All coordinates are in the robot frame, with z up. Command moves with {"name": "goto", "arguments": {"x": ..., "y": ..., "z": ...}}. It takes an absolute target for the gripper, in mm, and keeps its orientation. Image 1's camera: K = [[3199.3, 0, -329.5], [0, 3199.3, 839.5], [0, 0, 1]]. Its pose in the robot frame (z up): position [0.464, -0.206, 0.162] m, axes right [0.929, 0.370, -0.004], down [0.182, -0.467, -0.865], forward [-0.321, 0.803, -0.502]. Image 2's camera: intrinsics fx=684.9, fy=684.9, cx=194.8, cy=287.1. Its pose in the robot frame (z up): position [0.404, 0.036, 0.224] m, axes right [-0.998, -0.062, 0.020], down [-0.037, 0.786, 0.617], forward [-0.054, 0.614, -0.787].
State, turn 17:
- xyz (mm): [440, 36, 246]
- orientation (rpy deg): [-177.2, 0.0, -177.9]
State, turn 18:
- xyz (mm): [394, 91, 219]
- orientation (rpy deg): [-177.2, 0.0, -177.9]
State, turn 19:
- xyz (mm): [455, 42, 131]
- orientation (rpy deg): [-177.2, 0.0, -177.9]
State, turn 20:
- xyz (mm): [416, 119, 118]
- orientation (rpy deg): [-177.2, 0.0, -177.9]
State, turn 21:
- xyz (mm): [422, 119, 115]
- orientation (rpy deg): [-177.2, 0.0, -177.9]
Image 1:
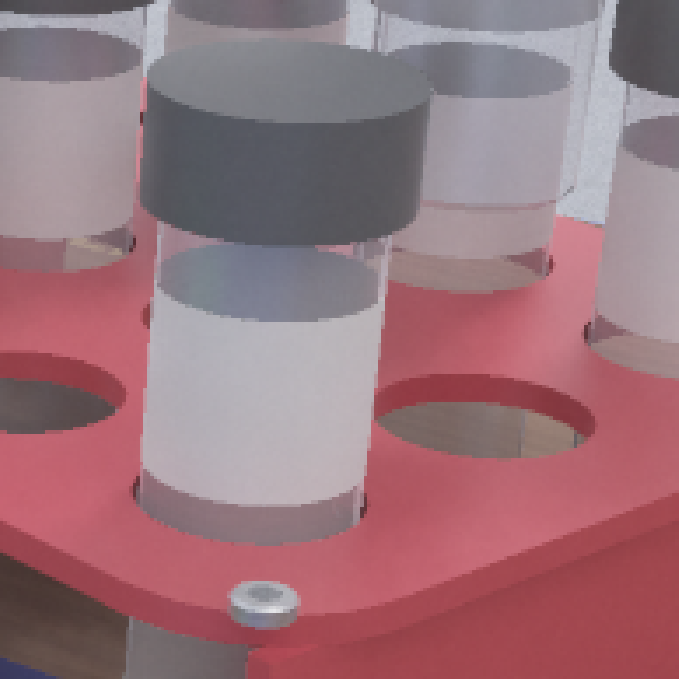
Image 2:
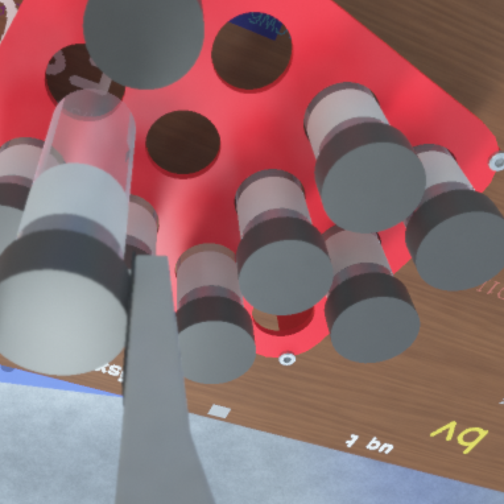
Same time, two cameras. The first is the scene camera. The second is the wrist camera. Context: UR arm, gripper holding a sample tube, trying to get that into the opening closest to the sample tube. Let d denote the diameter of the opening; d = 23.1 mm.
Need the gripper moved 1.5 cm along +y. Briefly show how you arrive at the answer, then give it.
Now at [422, 119, 115]
Move by [0, 15, 0]
x: 422 + 0 = 422
y: 119 + 15 = 134
z: 115 + 0 = 115
Answer: {"name": "goto", "arguments": {"x": 422, "y": 134, "z": 115}}
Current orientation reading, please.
[-177.2, 0.0, -177.9]
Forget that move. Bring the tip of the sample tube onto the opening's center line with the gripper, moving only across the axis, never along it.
{"name": "goto", "arguments": {"x": 427, "y": 117, "z": 115}}
